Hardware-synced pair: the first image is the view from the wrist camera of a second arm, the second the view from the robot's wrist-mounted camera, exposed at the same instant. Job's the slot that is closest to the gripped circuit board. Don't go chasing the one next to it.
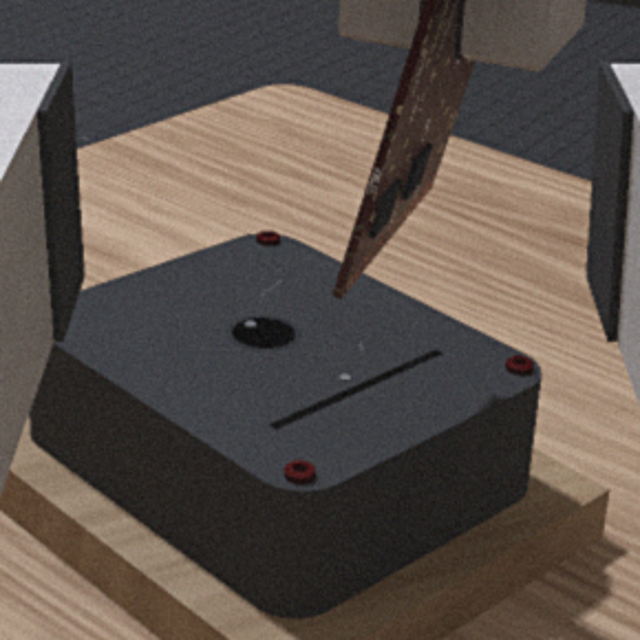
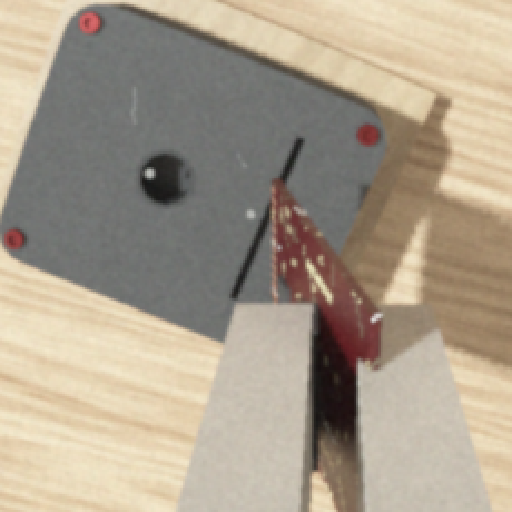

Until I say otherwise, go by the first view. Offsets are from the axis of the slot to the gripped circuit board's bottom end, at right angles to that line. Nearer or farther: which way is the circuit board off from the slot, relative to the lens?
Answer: Nearer

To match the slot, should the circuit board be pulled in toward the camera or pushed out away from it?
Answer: Pushed out

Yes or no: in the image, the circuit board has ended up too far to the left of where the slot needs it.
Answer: No

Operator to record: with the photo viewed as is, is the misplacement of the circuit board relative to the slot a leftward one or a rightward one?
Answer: Rightward

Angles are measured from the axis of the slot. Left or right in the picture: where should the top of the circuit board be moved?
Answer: Left

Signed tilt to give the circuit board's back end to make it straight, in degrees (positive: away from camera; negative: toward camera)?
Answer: +9°

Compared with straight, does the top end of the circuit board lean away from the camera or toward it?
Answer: toward

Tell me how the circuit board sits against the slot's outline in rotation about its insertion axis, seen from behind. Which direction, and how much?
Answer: Counterclockwise, 23 degrees
